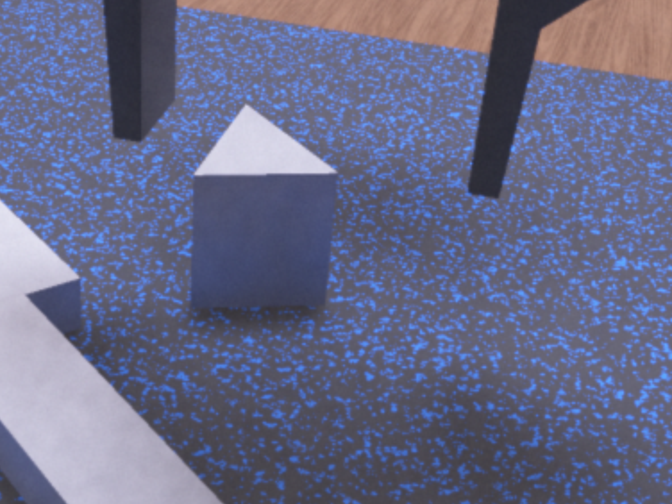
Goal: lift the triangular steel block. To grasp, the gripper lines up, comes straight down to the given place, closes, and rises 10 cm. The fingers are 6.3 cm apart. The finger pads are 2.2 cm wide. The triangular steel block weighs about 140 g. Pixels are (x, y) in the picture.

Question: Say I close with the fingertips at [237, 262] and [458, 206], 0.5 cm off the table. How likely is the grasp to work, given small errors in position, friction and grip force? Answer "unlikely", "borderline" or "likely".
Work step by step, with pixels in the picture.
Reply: Way in: a finger hits the triangular steel block at [239, 175].
Answer: unlikely
